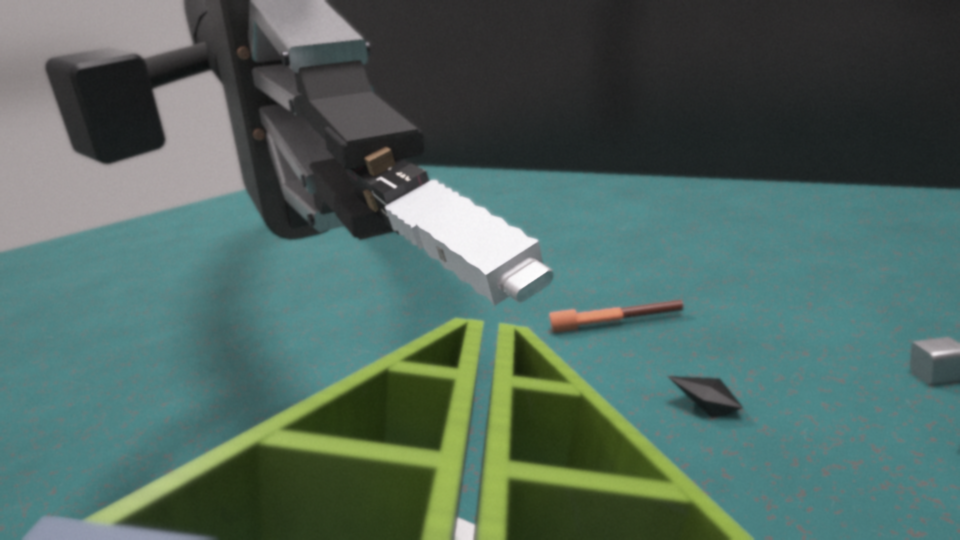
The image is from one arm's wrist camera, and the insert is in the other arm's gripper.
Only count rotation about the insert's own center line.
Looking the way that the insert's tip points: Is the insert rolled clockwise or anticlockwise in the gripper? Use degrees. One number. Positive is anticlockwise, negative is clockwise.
-15

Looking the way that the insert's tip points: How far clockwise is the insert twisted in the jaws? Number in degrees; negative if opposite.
15

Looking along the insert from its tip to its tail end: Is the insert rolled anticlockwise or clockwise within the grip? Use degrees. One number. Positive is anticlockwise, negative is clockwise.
15

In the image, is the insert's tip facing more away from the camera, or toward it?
Toward

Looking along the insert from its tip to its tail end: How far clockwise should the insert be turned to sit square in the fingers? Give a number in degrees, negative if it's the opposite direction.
15
